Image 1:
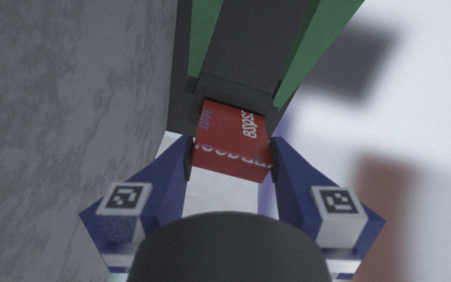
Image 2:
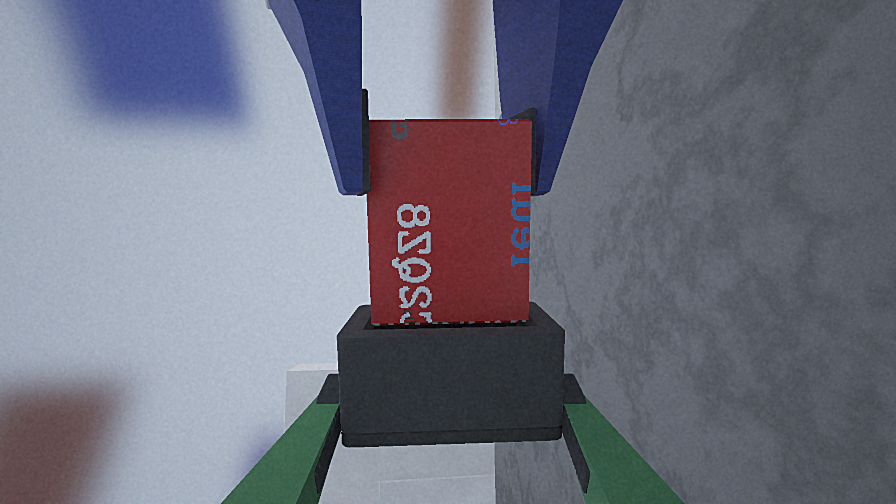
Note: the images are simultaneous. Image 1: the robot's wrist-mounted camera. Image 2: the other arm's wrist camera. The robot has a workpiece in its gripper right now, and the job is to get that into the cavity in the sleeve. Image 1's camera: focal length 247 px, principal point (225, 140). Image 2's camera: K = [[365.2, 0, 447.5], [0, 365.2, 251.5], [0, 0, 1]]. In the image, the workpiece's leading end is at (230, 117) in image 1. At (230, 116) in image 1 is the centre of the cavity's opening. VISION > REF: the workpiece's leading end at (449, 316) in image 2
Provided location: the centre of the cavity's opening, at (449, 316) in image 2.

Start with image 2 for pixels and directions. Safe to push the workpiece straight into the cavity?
Yes. It's lined up and straight, so push it straight in.
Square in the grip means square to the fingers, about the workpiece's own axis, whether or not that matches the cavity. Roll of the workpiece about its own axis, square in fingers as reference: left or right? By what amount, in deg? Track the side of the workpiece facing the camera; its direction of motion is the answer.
Left, 18°
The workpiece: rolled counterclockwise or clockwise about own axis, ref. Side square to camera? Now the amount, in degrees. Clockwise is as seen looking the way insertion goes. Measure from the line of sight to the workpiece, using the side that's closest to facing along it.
Counterclockwise, 2°
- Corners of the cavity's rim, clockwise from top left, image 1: (204, 98), (263, 115), (254, 134), (198, 117)
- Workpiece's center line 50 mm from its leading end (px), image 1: (231, 154)
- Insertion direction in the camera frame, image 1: [0.02, -0.56, 0.83]
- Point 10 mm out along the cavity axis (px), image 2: (449, 287)
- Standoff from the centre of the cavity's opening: 0.2 mm
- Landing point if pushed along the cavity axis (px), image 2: (449, 316)
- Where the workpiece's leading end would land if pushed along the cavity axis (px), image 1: (230, 117)
